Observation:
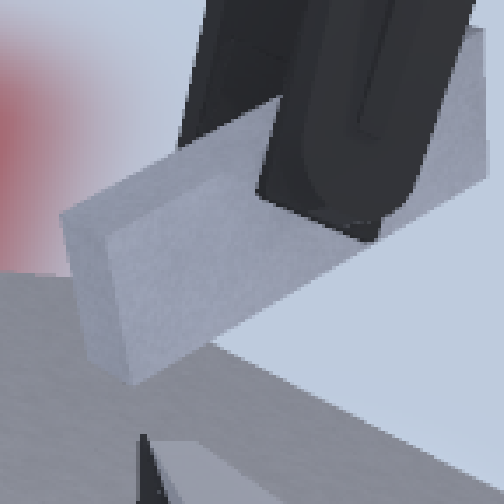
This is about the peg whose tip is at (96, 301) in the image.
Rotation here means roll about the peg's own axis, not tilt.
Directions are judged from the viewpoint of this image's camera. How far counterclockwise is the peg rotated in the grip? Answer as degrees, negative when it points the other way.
-26

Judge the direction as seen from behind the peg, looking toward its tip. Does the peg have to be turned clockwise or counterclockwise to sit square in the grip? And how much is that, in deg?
clockwise, 26 deg
